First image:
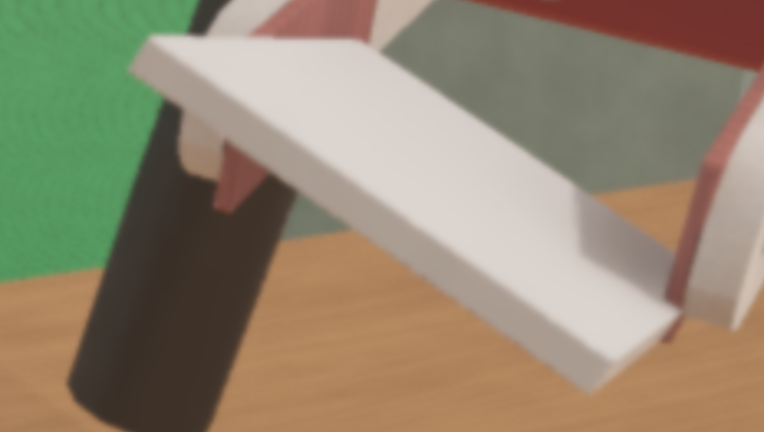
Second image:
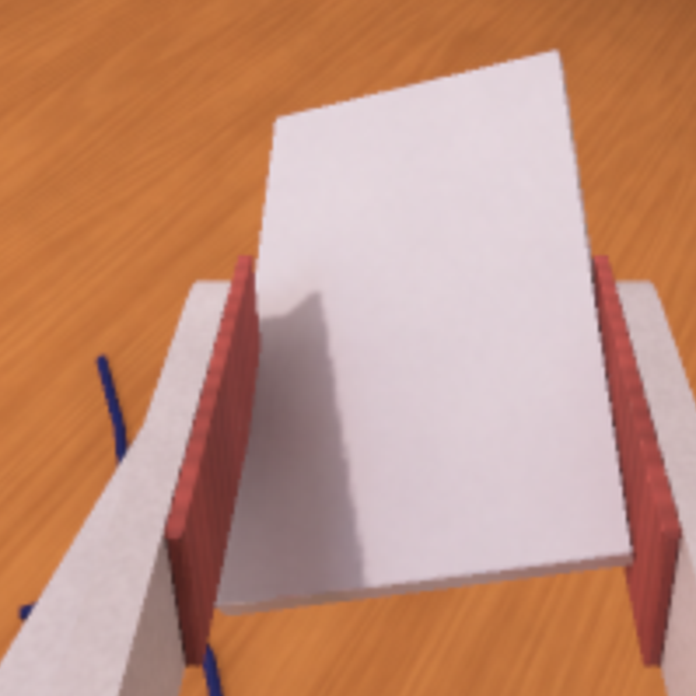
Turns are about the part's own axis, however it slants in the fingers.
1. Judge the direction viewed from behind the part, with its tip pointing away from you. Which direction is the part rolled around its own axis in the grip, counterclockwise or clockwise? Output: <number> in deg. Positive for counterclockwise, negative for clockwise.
18.8

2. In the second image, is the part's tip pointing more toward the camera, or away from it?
away

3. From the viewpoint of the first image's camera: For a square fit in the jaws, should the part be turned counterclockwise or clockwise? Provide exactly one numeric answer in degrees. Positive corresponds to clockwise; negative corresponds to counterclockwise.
-18.8

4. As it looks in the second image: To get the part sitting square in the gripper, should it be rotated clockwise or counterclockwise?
clockwise

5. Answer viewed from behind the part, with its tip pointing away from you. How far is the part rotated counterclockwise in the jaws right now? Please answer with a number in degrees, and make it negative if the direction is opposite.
18.8
